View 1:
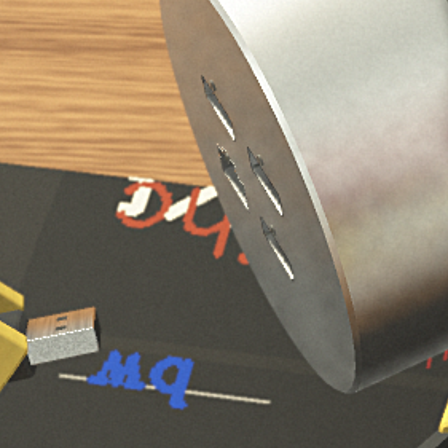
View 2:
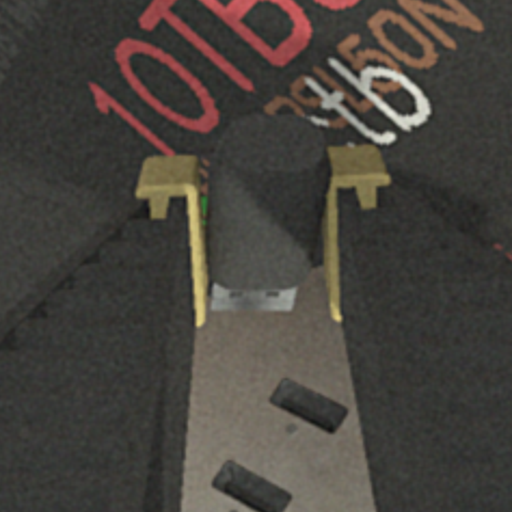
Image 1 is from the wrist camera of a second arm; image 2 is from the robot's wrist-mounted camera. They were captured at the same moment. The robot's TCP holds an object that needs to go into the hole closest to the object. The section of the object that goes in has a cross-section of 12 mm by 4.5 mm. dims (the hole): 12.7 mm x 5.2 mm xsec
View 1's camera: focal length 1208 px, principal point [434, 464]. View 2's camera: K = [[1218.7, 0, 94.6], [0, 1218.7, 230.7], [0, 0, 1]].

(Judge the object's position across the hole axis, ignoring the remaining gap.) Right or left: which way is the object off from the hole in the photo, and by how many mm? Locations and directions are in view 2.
Left, 5.3 mm

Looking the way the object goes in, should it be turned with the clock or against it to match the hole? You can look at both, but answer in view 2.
With it

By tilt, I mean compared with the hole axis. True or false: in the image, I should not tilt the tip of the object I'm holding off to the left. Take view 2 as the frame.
True

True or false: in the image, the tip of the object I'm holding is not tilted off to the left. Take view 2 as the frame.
False

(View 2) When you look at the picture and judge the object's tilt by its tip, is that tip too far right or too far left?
The tip is too far left.

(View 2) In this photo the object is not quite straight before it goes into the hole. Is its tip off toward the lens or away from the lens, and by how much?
Away from the lens, 10°

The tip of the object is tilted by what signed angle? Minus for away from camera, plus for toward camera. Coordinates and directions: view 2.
-10°
